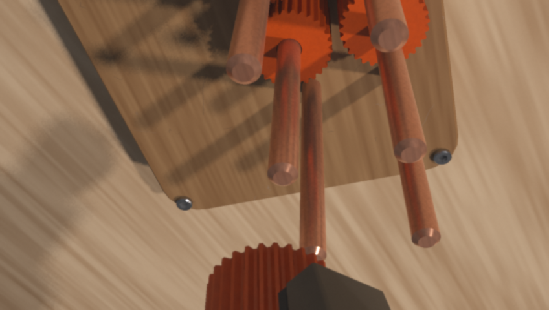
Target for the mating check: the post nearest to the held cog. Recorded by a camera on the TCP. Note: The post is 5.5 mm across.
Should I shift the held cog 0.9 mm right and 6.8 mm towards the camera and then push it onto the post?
Not yet. Swing the held cog's rear end 4° left and 5° away from the camera, pivoting on its leading end. Then make that move, and slide it straight on.
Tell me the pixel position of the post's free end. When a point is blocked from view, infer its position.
(282, 178)
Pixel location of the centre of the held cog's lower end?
(270, 288)
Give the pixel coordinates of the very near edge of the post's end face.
(283, 171)
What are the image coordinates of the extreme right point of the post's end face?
(292, 179)
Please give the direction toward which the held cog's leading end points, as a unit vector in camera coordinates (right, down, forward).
[-0.03, -0.58, 0.82]
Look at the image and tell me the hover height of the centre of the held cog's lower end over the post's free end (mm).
18.2 mm
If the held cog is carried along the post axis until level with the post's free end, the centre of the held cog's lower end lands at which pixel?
(275, 206)
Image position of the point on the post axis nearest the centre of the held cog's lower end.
(278, 260)
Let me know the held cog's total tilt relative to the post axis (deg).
6°
